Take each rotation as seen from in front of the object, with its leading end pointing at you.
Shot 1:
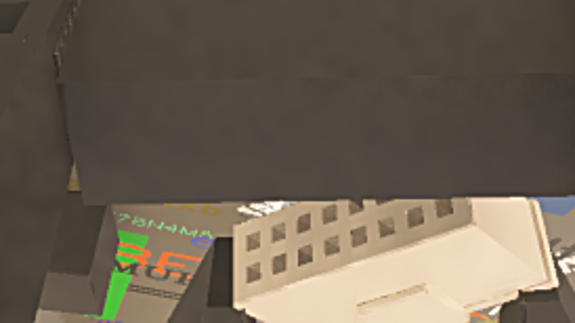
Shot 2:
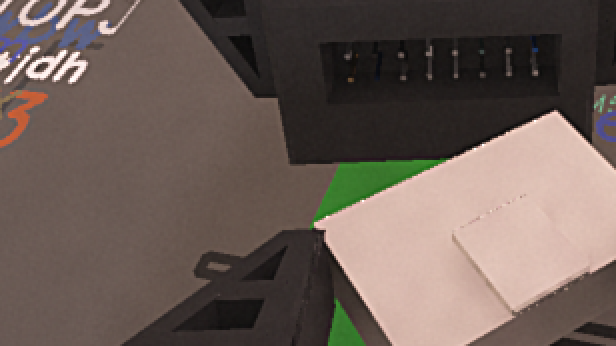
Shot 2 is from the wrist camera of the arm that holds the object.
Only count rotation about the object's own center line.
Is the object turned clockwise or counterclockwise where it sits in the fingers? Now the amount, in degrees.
Counterclockwise, 3.6°
